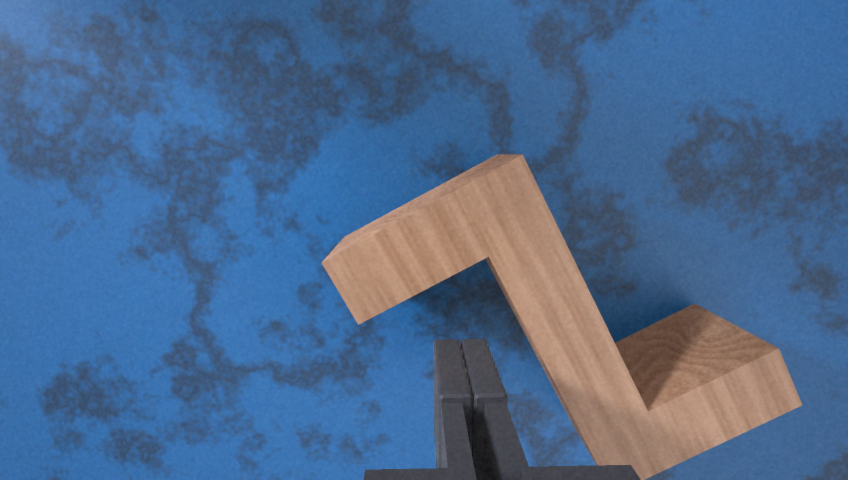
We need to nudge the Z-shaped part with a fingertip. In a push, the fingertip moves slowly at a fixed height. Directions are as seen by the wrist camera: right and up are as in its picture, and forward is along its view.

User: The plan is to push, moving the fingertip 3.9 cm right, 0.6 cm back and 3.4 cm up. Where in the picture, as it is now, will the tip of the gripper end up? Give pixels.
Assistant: [631, 246]

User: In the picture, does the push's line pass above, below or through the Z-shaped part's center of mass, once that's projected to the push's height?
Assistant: Above it

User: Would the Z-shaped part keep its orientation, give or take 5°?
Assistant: No.
